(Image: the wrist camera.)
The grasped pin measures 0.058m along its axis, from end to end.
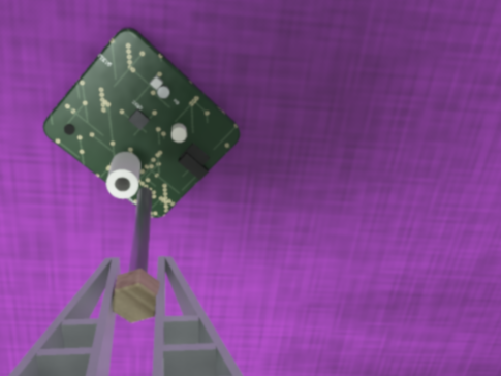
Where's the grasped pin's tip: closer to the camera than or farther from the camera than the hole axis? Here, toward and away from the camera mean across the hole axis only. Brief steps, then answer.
Leading end at (145, 193), hole at (122, 184)
Gap along the axis ≈ 11.3 mm
Pushed straight in, it lands at (146, 179)
Its miss has a component of 8.4 px closer to the camera
Scale that way ≈ 2.75 px/mm
Offset = 8.4 / 2.75 = 3.1 mm
Answer: Closer

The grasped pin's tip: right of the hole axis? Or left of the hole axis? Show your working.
Leading end at (145, 193), hole at (122, 184)
Gap along the axis ≈ 11.3 mm
Pushed straight in, it lands at (146, 179)
Its miss has a component of 23.1 px right
Scale that way ≈ 3.03 px/mm
Offset = 23.1 / 3.03 = 7.6 mm
Answer: Right

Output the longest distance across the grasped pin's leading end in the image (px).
15

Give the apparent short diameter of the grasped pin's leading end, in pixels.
13

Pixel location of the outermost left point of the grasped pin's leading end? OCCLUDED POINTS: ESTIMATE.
(137, 192)

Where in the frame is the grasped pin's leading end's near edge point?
(146, 187)

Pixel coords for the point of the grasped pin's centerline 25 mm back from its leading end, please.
(141, 232)

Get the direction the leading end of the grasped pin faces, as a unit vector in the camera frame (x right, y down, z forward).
[-0.07, -0.48, 0.87]

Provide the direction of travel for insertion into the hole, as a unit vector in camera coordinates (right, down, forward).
[-0.07, -0.48, 0.87]

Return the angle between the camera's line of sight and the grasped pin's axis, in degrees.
25

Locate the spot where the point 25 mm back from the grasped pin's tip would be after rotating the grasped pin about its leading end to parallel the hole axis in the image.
(141, 231)
